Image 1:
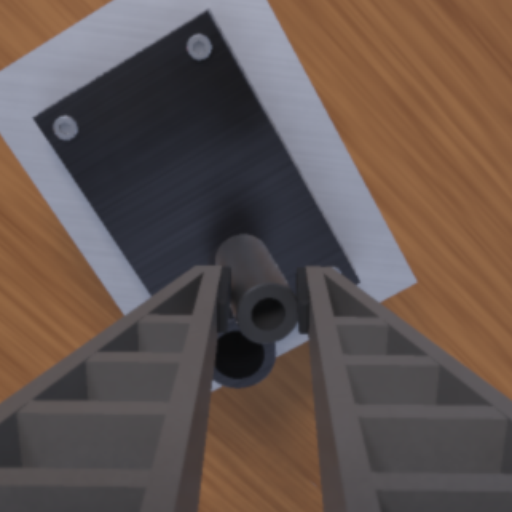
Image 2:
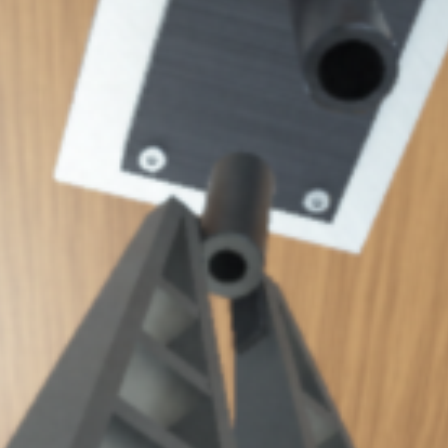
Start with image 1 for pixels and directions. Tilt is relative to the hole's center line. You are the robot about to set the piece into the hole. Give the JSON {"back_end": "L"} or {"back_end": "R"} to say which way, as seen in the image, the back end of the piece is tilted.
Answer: {"back_end": "R"}

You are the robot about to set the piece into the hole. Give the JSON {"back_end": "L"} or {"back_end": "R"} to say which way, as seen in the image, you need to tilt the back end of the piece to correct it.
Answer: {"back_end": "L"}

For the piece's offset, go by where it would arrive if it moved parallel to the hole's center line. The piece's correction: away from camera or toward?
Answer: Away from the camera.

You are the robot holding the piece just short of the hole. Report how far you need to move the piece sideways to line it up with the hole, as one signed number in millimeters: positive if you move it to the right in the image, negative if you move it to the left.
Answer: -1.1 mm
